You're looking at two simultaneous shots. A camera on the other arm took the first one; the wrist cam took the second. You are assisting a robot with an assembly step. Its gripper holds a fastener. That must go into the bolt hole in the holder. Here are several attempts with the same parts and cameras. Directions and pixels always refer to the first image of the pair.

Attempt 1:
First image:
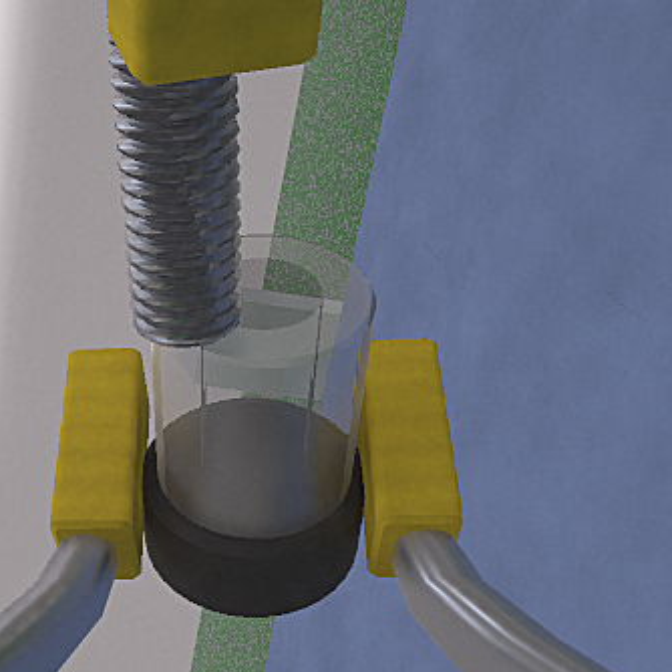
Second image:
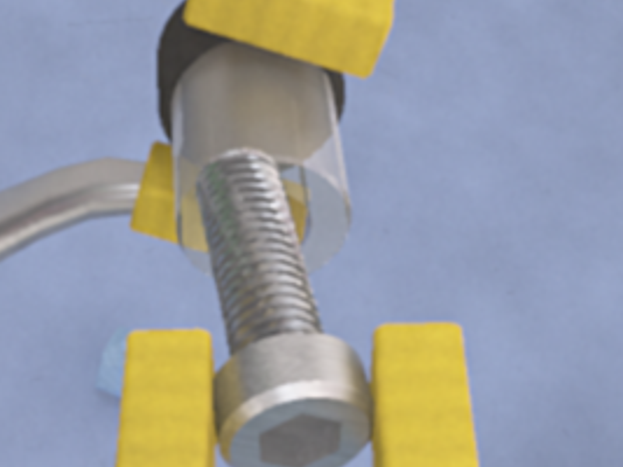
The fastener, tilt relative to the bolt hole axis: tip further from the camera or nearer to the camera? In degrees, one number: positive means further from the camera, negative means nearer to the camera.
-5.6
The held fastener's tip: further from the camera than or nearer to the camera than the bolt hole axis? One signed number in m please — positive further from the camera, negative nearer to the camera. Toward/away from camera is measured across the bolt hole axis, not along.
-0.004
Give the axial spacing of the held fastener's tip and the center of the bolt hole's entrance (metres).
0.001 m

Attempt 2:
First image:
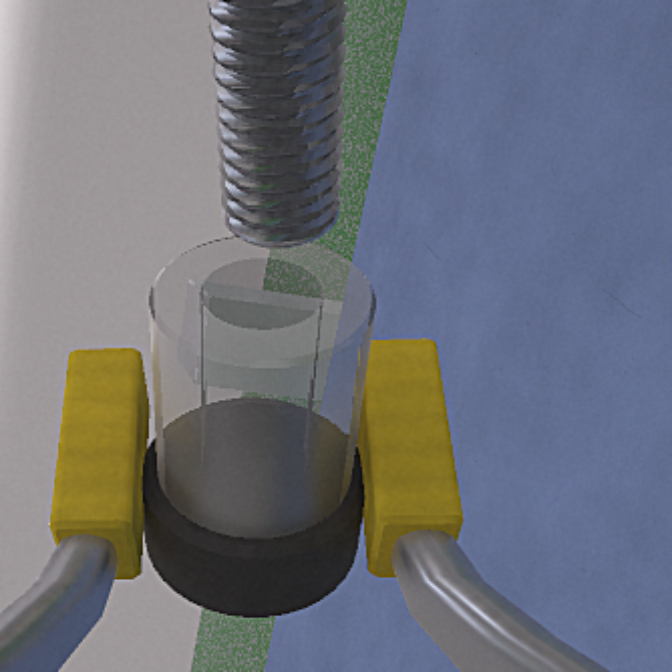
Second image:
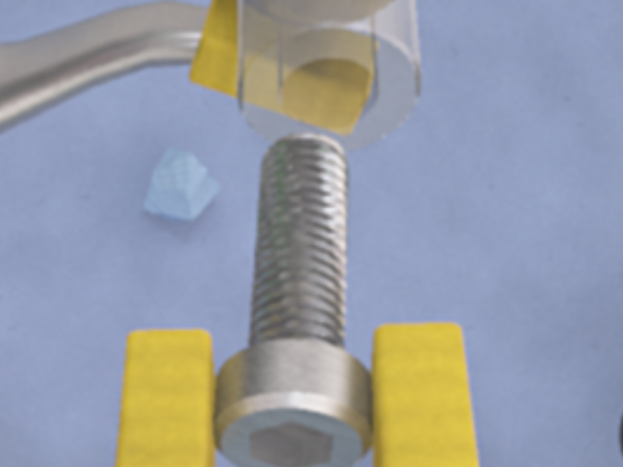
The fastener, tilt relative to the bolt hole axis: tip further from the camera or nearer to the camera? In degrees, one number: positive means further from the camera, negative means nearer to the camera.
+4.7
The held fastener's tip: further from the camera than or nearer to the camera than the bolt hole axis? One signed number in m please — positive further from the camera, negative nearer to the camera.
-0.002
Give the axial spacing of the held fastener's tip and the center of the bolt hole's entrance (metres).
0.008 m

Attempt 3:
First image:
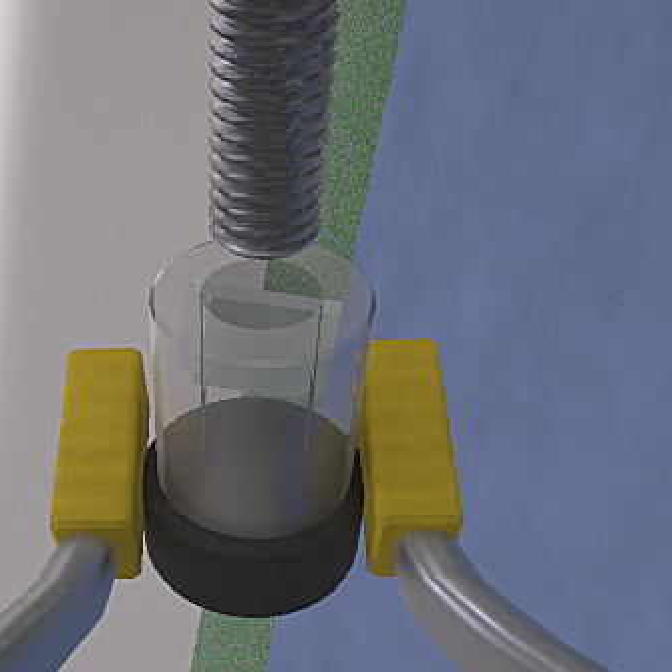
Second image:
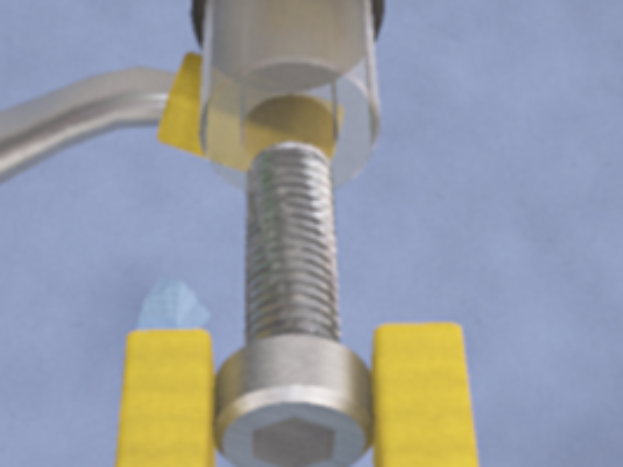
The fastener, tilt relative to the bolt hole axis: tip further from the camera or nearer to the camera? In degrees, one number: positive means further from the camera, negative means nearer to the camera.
0.0
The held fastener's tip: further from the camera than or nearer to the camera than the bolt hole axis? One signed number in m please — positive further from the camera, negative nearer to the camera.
0.000
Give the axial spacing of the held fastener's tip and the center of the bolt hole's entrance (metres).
0.005 m

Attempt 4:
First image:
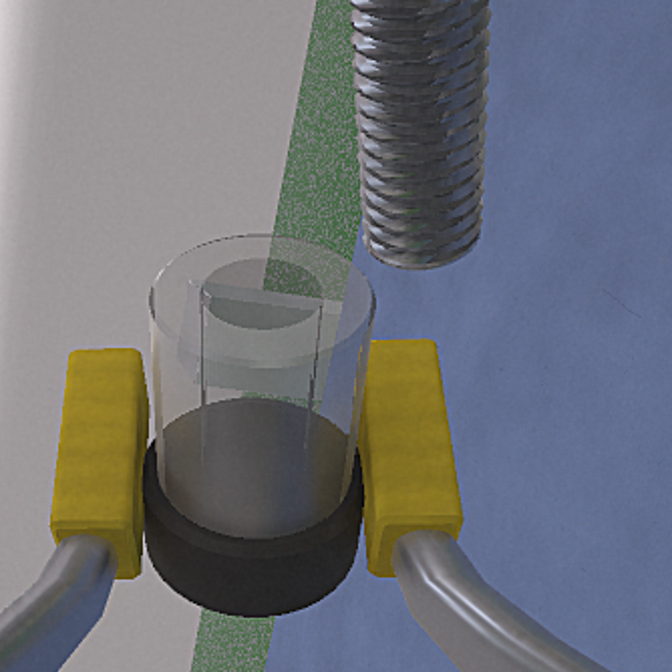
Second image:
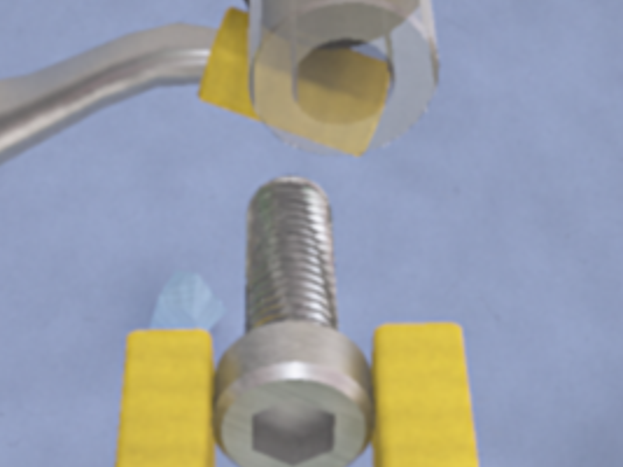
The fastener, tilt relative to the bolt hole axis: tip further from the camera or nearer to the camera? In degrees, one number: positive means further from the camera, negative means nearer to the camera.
+4.3
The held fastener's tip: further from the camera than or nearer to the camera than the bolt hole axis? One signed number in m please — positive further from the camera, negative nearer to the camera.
0.000
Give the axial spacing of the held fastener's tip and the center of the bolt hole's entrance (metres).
0.006 m

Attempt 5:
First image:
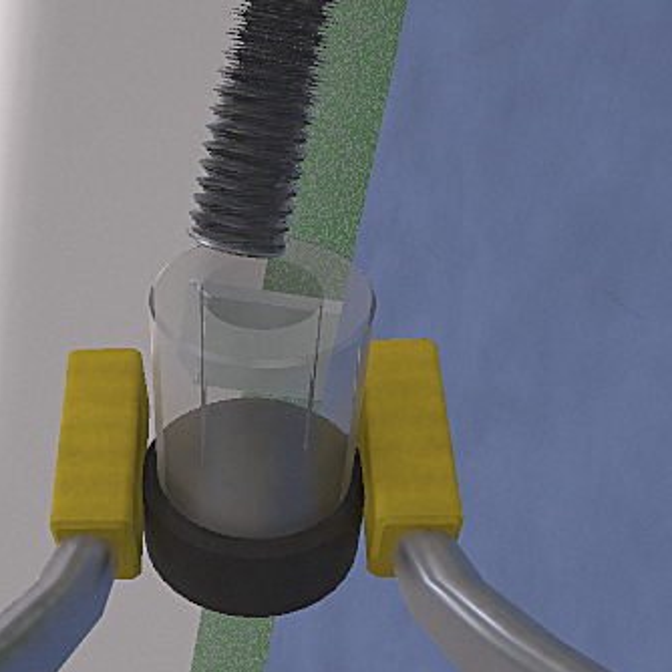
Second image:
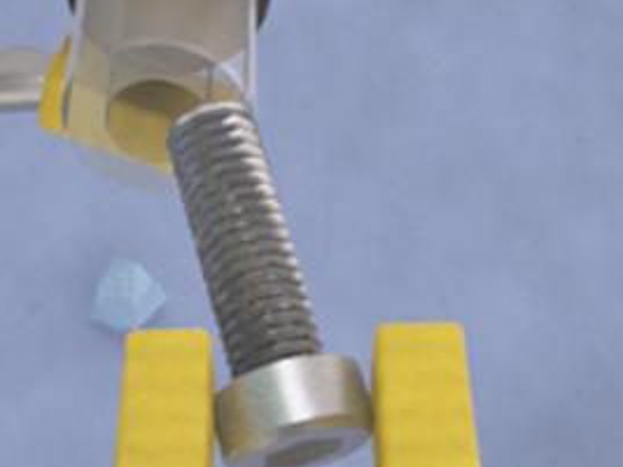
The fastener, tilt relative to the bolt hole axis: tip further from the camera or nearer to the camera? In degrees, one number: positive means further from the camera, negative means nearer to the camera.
-19.9
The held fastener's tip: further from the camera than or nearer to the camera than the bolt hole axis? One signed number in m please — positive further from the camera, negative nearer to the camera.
+0.004
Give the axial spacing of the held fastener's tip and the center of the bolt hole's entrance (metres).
0.002 m
